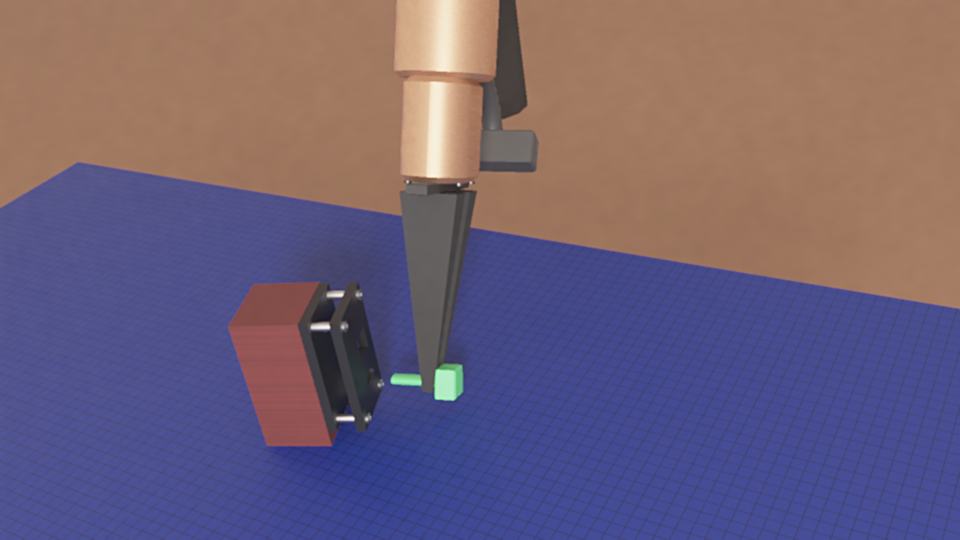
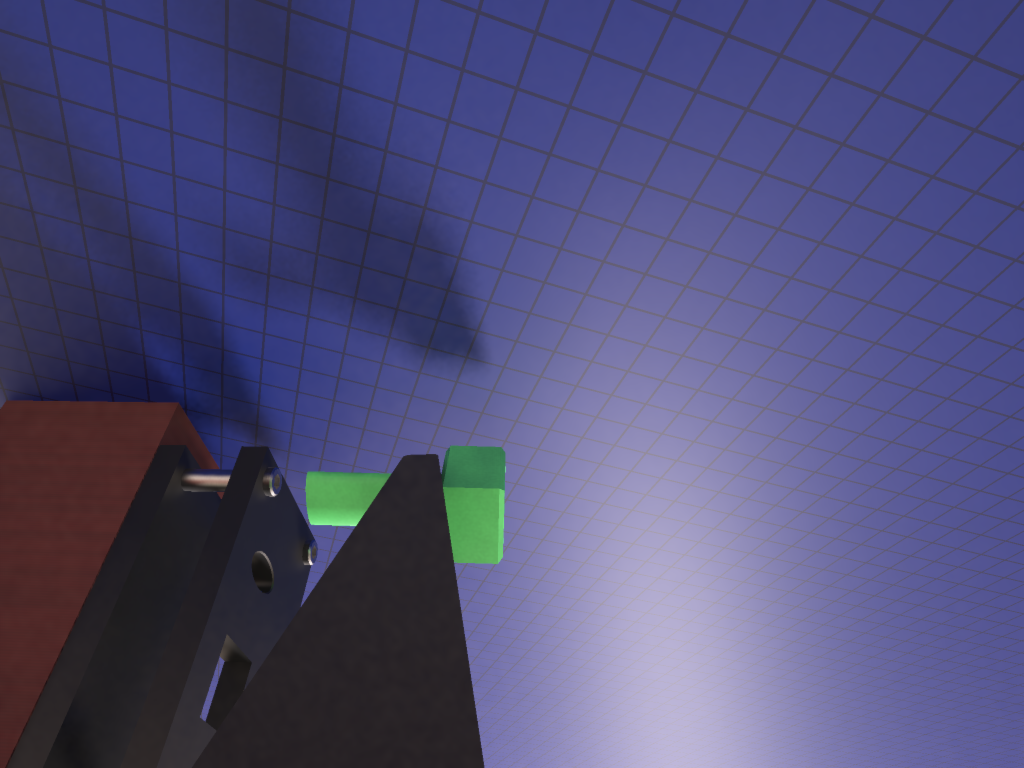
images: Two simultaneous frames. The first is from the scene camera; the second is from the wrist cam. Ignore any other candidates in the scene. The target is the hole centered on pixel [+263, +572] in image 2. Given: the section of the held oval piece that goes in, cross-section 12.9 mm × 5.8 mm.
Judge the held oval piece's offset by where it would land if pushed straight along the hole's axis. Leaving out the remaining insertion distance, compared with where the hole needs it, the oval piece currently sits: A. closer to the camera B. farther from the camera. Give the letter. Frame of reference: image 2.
A
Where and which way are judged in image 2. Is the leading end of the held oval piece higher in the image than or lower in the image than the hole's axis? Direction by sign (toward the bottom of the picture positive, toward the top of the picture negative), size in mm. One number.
-16
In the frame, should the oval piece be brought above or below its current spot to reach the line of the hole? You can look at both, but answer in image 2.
Below
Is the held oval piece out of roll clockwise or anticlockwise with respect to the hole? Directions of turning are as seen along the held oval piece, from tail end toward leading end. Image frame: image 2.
Clockwise
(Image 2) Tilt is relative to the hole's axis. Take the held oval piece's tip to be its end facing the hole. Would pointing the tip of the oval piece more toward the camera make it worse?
Yes
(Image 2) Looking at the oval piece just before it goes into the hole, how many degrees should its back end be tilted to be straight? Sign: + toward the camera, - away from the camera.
+4°
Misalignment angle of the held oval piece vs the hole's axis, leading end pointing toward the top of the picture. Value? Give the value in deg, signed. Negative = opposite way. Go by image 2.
0
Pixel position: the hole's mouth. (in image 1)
(370, 375)
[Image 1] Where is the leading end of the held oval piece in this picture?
(394, 378)
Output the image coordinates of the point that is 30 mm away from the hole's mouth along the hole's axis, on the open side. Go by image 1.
(417, 375)
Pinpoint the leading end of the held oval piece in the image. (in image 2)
(310, 498)
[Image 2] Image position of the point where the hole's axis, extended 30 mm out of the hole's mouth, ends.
(399, 577)
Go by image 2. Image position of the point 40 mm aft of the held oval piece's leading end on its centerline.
(495, 503)
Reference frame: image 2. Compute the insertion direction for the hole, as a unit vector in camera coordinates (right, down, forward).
[-1.00, -0.01, 0.07]
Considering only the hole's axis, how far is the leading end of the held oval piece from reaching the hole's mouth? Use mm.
11 mm
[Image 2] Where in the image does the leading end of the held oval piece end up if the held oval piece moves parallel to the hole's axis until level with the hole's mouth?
(262, 497)
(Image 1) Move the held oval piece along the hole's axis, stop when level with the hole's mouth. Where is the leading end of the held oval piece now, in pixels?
(378, 378)
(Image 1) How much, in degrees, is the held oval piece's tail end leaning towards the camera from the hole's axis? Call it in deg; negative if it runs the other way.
+1
